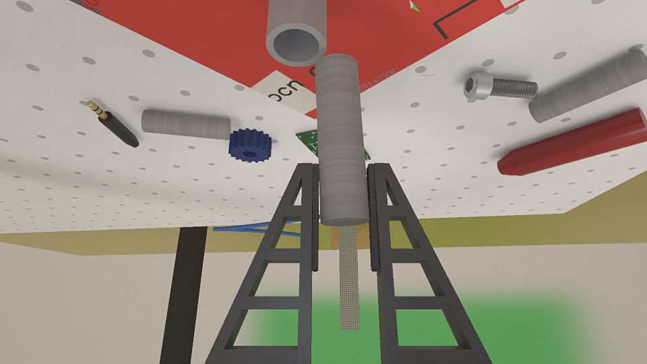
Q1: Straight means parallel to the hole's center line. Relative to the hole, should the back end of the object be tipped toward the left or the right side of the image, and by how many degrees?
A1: Toward the left side, 2 degrees

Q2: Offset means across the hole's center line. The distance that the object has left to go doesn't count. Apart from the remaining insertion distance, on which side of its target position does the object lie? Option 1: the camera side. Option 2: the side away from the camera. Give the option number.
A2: 2

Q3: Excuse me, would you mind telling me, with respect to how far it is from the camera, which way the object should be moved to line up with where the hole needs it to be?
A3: Nearer the camera

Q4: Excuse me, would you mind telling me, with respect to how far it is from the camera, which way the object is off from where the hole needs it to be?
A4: Too far from the camera

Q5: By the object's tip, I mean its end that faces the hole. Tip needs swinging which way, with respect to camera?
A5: Away from the camera.

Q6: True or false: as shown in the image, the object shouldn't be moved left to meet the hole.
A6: False

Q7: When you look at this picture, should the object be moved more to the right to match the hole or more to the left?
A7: left

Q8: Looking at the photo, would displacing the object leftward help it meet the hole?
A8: Yes
